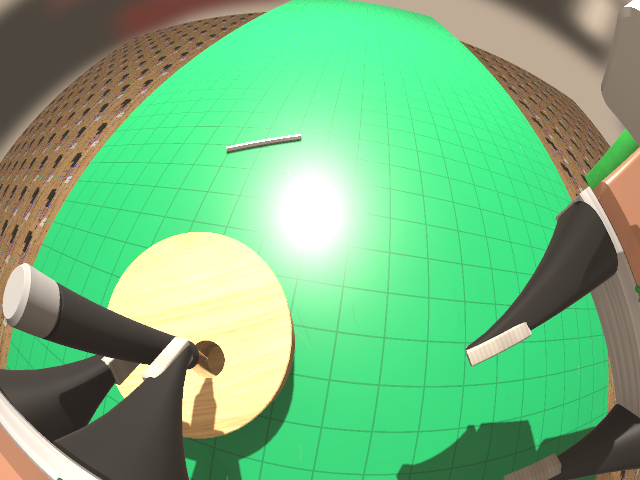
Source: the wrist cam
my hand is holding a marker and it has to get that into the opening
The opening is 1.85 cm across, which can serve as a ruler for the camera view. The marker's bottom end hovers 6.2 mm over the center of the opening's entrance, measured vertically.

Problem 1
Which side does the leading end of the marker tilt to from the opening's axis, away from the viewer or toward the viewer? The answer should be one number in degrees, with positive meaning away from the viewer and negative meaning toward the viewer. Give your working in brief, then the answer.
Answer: If it were straight, the marker would be seen about 22° from end-on
It's seen about 24° from end-on
Its rear end leans 24 - 22 = 2° away from the viewer, so its leading end points toward the viewer
Final answer: -2
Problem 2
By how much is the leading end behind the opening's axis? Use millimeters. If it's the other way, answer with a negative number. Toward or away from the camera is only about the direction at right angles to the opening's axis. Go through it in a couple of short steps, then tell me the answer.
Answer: Leading end at [207, 359], opening at [206, 359]
Gap along the axis ≈ 6.2 mm
Pushed straight in, it lands at [211, 359]
Its miss has a component of 5.2 px toward the viewer
Scale that way ≈ 1.93 px/mm
Offset = 5.2 / 1.93 = 2.7 mm
Final answer: -2.7
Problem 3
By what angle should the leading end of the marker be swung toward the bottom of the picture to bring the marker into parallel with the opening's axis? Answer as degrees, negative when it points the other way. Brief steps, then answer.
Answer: Leading end at [207, 359]
50 mm back along its center line: [138, 343]
If it were straight, that would be at [142, 346]
The difference has a component of 2.0 px toward the top of the picture
At about 3.47 px/mm, that's 2.0 / 3.47 = 0.6 mm
Its rear end leans asin(0.6 / 50) = 1° that way, so its leading end points toward the bottom of the picture
Final answer: -1
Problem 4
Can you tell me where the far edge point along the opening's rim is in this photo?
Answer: [189, 356]
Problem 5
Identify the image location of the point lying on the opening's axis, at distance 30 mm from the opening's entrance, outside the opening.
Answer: [177, 354]
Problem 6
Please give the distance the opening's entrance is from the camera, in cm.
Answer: 12.8 cm
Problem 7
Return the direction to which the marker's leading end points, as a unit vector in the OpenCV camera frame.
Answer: [0.00, 0.49, 0.87]
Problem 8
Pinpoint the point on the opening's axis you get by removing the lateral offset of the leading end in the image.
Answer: [201, 358]
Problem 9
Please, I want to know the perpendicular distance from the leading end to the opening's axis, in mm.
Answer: 2.7 mm
